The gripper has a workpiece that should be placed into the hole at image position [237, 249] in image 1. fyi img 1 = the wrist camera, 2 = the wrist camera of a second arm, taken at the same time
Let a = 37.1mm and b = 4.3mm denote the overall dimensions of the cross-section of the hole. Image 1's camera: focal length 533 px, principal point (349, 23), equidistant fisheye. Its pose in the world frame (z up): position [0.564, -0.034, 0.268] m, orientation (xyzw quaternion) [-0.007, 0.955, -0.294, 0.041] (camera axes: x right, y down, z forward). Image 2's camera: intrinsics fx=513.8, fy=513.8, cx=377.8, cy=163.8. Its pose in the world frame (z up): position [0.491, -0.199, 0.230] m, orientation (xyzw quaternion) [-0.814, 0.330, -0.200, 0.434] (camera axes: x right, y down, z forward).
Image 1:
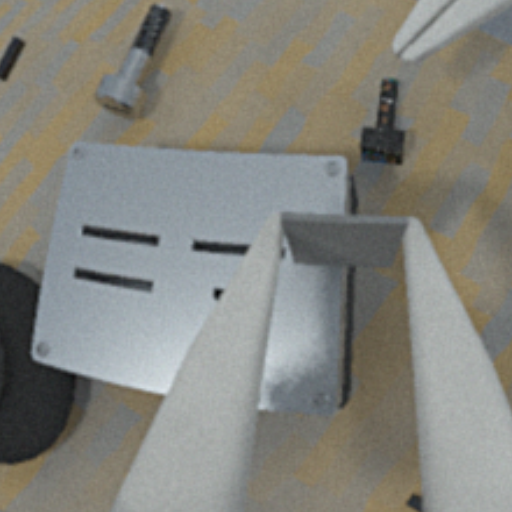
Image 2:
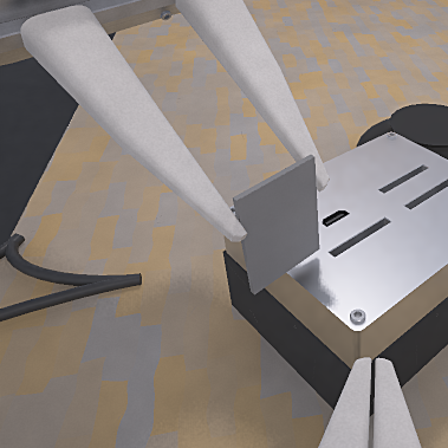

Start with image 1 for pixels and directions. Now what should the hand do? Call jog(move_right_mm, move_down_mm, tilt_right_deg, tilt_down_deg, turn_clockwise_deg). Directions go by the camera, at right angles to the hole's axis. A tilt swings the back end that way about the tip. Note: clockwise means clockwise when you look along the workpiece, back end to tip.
jog(-40.7, -5.1, -5, 5, 1)
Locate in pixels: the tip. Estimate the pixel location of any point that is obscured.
(342, 263)
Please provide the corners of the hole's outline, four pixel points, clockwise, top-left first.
(192, 239), (284, 247), (284, 258), (191, 250)
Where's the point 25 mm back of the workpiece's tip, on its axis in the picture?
(343, 245)
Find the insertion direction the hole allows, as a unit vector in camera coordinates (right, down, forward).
[0.07, 0.56, 0.82]
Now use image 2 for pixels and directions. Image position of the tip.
(286, 269)
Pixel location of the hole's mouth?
(361, 236)
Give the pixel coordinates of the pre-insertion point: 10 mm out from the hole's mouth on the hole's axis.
(361, 219)
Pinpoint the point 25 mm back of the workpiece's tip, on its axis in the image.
(282, 230)
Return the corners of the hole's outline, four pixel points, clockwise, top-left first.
(328, 251), (384, 217), (390, 221), (334, 256)
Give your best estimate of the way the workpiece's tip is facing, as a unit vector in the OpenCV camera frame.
[-0.04, 0.76, 0.64]
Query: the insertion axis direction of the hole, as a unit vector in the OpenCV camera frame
[-0.04, 0.84, 0.54]
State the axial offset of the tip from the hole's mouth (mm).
2.8
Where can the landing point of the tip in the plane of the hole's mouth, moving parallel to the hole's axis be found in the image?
(287, 274)
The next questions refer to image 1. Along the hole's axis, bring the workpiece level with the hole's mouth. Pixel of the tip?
(343, 264)
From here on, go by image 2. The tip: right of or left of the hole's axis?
Left
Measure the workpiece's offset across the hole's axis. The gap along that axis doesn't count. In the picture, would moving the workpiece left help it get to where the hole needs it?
No
